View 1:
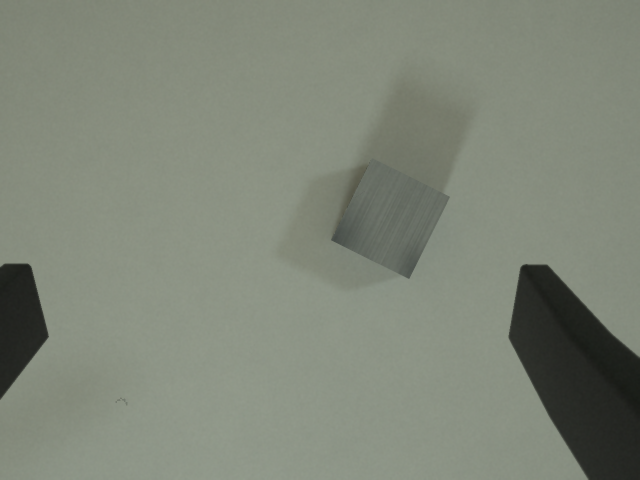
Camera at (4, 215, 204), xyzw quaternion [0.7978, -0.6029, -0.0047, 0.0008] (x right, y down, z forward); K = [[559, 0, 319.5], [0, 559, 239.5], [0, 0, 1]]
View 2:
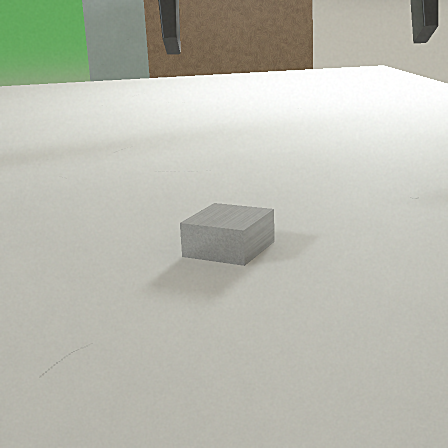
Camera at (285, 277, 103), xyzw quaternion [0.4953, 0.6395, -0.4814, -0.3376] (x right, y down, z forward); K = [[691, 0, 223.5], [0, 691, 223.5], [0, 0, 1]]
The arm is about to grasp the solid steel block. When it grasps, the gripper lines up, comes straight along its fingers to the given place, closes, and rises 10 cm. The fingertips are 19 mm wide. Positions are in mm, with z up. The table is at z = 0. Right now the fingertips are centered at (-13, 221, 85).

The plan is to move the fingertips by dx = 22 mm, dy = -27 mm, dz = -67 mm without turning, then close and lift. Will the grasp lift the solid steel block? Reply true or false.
false

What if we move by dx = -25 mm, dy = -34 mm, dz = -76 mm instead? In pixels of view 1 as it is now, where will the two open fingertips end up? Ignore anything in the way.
(224, 371) and (514, 372)

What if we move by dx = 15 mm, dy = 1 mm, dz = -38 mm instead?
(120, 233) and (479, 233)

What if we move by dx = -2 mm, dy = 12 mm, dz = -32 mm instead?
(56, 284) and (429, 285)

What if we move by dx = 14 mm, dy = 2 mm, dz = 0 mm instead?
(49, 238) and (523, 239)
